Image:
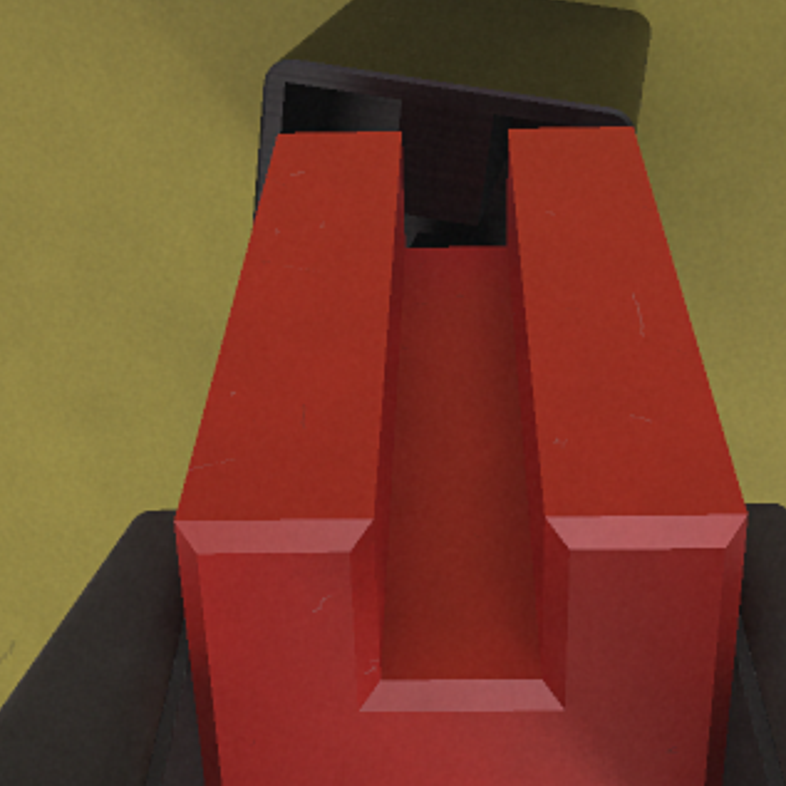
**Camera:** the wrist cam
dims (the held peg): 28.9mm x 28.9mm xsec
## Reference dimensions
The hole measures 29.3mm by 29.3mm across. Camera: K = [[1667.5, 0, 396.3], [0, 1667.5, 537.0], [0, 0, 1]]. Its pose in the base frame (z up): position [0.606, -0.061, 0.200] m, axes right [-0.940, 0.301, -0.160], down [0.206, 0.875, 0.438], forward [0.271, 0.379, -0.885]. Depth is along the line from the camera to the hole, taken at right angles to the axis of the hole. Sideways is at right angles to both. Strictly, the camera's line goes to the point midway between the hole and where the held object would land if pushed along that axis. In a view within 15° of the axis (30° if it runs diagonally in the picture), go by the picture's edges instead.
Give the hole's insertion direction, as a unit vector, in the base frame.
[0.00, 0.00, -1.00]

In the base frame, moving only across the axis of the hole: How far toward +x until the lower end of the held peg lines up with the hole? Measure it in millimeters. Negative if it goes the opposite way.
+3.9

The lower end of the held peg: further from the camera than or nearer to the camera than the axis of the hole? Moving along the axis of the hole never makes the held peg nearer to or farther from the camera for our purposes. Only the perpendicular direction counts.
Nearer

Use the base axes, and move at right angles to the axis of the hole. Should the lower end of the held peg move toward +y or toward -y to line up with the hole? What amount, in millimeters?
-y, 0.3 mm

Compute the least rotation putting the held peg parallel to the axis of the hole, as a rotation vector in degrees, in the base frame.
[8, 6, 0]

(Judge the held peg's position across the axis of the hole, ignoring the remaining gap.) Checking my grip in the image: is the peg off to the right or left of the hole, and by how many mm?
Right, 3.2 mm

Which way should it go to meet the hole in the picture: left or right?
Left

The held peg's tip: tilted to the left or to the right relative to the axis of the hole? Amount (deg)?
Left, 9°

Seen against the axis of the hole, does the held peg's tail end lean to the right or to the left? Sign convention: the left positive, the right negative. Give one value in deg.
-9

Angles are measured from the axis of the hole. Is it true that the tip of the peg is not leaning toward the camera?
No

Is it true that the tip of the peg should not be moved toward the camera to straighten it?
Yes

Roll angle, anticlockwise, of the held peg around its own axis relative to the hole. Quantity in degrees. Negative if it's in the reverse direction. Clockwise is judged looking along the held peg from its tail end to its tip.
+8

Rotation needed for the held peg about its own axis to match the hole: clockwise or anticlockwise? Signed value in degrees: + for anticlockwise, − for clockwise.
-8

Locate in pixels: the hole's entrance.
[427, 266]

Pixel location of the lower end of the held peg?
[456, 288]

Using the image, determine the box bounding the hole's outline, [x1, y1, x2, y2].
[261, 87, 610, 433]

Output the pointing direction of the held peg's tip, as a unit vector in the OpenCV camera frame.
[0.03, -0.53, 0.85]

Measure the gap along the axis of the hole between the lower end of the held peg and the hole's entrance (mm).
8.8 mm

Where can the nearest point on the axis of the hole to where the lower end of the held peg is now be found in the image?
[412, 296]

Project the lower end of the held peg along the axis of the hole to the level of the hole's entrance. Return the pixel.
[468, 259]

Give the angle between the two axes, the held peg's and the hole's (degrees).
9°
